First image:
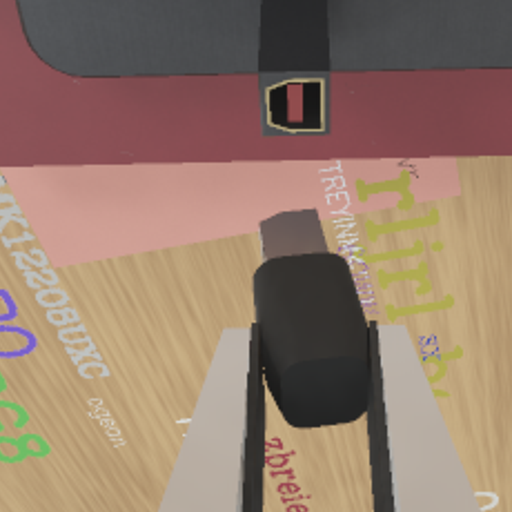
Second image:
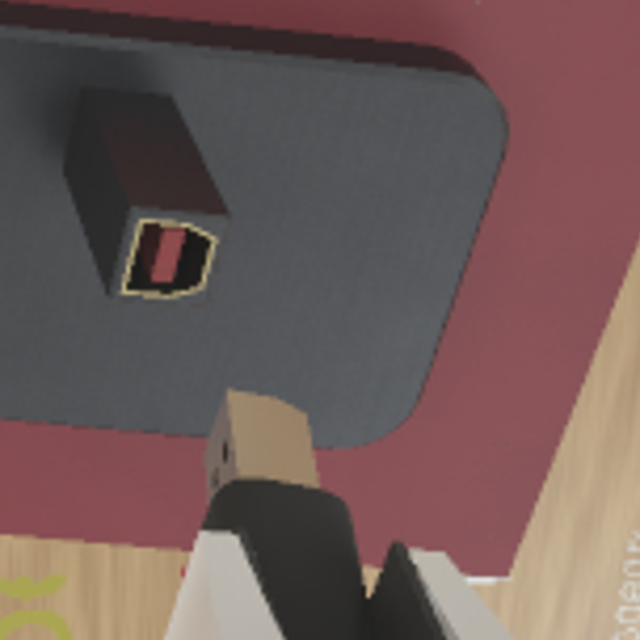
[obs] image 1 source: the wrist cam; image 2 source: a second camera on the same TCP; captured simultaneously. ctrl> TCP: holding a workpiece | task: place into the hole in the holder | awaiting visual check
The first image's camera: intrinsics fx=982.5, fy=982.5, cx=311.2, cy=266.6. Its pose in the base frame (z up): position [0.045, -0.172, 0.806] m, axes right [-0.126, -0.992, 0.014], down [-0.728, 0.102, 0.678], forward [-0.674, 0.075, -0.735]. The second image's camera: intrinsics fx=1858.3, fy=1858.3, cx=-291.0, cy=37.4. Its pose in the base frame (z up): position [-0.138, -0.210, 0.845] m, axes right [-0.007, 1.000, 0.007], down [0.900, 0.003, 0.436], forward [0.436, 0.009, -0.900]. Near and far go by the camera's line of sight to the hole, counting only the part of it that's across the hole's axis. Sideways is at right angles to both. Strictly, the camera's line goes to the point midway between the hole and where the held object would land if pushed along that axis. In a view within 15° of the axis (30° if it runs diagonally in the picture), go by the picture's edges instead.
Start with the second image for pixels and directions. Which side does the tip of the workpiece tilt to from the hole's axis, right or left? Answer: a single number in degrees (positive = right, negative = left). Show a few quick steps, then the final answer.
Tip at (255, 427)
20 mm back along its center line: (281, 604)
If it were straight, that would be at (324, 585)
The difference has a component of 46.9 px left
At about 12.82 px/mm, that's 46.9 / 12.82 = 3.7 mm
Its rear end leans asin(3.7 / 20) = 11° that way, so its tip points right
Answer: 11
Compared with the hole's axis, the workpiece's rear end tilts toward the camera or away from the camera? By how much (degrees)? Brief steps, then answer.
If it were straight, the workpiece would be seen about 41° from end-on
It's seen about 44° from end-on
Its rear end leans 44 - 41 = 3° away from the camera, so its tip points toward the camera
Answer: Away, 3°
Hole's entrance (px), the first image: (295, 106)
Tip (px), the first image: (288, 237)
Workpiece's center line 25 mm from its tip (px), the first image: (318, 365)
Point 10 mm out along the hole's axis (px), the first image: (295, 145)
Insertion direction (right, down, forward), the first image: [-0.01, -0.68, 0.73]
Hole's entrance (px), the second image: (169, 260)
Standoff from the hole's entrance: 28.4 mm
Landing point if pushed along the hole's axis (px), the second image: (180, 254)
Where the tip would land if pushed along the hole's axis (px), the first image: (289, 110)
